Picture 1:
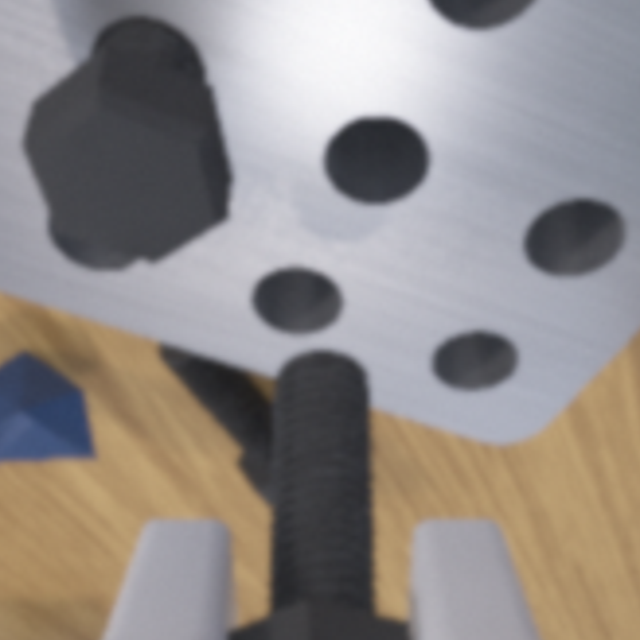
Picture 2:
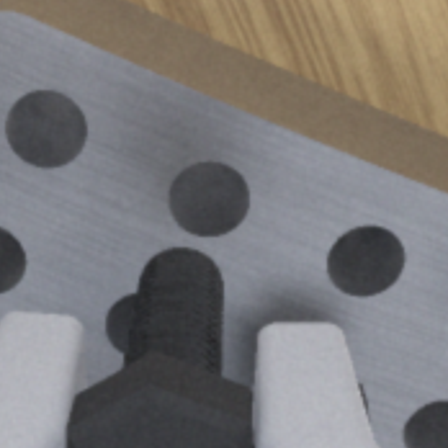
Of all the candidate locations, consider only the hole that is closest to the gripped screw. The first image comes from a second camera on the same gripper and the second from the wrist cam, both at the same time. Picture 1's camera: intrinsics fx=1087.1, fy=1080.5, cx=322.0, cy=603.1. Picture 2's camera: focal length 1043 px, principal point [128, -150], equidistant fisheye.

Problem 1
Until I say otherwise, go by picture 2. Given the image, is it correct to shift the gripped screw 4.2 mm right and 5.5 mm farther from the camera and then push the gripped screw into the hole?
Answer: Not yet. That move goes the wrong way. Shift the gripped screw 4.2 mm right and 5.5 mm closer to the camera. Then slide it straight in.
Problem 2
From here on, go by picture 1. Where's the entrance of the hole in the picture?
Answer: [297, 302]
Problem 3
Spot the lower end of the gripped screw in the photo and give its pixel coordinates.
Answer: [322, 380]
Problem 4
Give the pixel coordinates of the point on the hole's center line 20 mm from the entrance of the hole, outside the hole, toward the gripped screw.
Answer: [290, 415]
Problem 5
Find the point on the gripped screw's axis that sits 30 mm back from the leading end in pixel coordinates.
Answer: [322, 585]
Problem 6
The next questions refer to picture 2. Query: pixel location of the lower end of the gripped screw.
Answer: [181, 282]
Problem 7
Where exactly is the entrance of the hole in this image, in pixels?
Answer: [209, 199]
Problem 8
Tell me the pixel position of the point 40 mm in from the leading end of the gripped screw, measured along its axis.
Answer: [163, 443]
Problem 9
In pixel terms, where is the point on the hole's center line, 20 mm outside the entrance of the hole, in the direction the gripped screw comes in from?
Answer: [211, 249]
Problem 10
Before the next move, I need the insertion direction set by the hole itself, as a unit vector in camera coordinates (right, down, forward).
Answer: [0.06, -0.02, 1.00]
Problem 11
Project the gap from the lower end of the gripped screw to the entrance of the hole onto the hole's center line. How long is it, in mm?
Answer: 19.0 mm
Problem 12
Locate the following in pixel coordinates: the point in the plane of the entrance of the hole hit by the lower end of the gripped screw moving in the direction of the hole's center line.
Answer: [182, 232]
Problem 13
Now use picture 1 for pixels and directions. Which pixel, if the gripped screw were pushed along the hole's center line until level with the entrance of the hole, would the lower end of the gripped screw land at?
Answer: [327, 271]
